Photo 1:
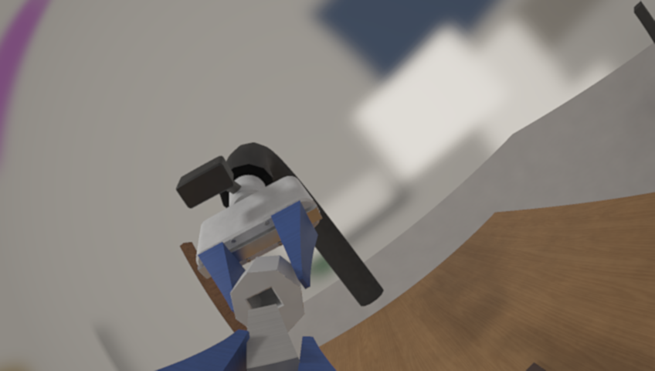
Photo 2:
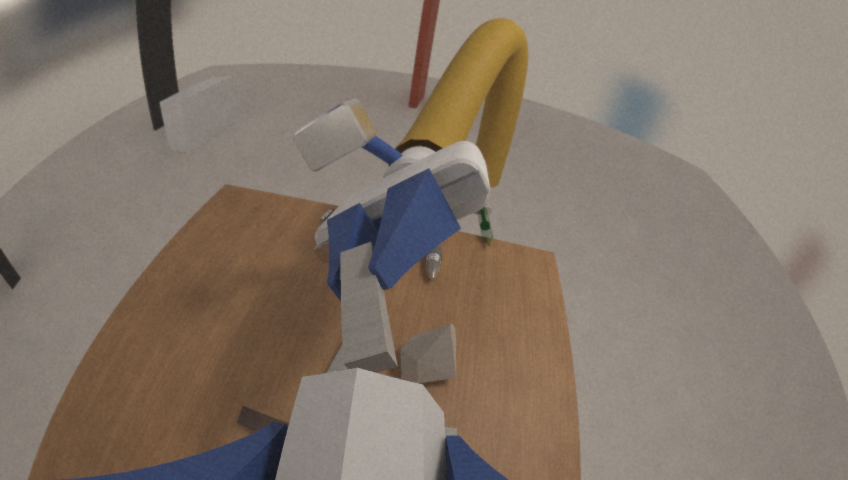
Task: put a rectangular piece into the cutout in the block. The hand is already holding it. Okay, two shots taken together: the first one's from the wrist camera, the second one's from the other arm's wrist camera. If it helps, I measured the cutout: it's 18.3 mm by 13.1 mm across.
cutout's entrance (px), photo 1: (264, 302)
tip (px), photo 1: (264, 316)
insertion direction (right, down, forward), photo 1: [-0.15, 0.06, 0.99]
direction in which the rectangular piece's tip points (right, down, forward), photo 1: [-0.30, 0.20, 0.93]
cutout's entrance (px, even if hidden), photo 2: (369, 407)
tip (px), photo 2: (371, 365)
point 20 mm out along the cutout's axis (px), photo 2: (375, 357)
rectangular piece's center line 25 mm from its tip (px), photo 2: (365, 314)
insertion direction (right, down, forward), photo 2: [0.01, 0.53, -0.85]
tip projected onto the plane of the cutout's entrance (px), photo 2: (365, 409)
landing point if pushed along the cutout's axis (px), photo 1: (267, 303)
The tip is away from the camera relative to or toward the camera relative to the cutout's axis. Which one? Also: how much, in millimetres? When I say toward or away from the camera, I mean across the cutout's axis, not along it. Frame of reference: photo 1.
0.2 mm away
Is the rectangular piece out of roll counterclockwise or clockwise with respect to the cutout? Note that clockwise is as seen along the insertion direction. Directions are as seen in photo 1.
clockwise
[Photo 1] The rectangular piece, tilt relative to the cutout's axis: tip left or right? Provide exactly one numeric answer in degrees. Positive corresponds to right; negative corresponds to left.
-6
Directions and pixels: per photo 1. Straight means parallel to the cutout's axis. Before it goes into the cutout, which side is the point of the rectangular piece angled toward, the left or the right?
It's angled toward the left.
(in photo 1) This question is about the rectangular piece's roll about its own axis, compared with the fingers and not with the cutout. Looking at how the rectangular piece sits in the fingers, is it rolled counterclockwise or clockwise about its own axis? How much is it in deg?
15 degrees counterclockwise
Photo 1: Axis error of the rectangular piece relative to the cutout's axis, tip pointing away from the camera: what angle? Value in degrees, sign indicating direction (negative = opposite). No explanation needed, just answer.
10
